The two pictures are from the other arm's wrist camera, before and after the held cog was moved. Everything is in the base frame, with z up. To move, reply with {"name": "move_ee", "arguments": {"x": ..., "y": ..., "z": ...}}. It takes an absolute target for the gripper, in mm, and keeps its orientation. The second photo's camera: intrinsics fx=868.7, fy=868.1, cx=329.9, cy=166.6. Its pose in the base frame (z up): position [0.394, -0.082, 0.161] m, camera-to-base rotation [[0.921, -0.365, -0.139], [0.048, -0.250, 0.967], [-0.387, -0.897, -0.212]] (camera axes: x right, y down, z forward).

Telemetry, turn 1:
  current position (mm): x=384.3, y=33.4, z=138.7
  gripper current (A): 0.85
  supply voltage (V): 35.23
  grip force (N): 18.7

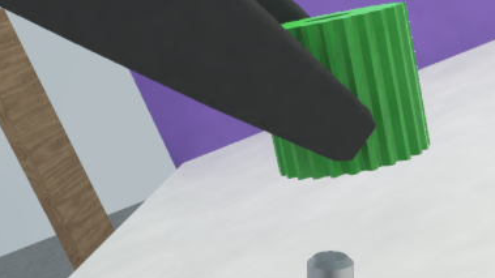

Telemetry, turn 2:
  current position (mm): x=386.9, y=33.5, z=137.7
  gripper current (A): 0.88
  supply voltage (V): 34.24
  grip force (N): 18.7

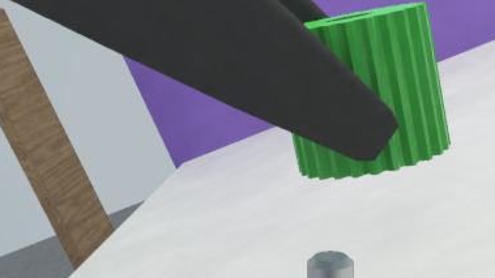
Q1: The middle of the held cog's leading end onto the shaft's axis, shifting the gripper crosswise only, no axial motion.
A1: {"name": "move_ee", "arguments": {"x": 381.7, "y": 26.7, "z": 140.1}}
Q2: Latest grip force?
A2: 18.7 N
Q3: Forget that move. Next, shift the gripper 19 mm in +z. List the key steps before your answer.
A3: Now at x=386.9, y=33.5, z=137.7
Move by x=0.0, y=0.0, z=19.0
x: 386.9 + 0.0 = 386.9
y: 33.5 + 0.0 = 33.5
z: 137.7 + 19.0 = 156.7
Final answer: {"name": "move_ee", "arguments": {"x": 386.9, "y": 33.5, "z": 156.7}}
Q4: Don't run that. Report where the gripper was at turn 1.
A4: x=384.3, y=33.4, z=138.7
